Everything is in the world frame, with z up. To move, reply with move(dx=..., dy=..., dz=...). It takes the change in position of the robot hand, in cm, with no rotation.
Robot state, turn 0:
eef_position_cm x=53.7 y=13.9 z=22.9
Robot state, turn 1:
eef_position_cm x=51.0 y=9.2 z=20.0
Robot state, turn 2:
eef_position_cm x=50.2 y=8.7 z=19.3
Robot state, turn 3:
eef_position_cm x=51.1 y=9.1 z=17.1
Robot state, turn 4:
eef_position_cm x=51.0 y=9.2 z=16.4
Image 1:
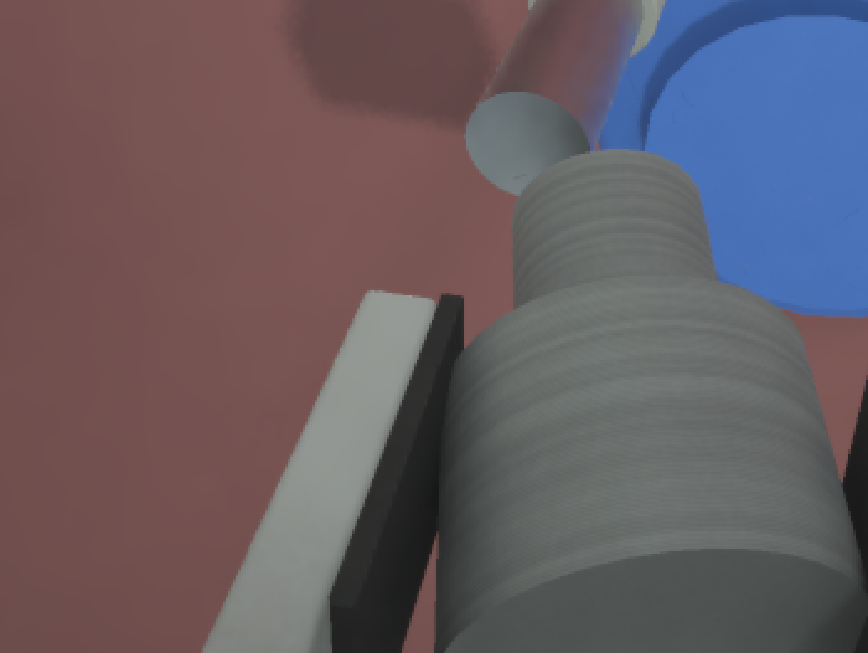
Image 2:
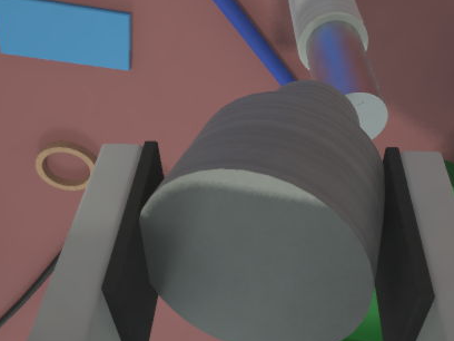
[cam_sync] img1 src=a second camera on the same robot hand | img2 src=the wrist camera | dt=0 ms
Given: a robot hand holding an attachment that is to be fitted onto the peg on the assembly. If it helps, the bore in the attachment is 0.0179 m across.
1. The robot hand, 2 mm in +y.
move(dx=0.0, dy=0.2, dz=0.0)
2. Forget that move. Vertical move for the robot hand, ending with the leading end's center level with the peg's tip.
move(dx=0.0, dy=0.0, dz=-0.6)
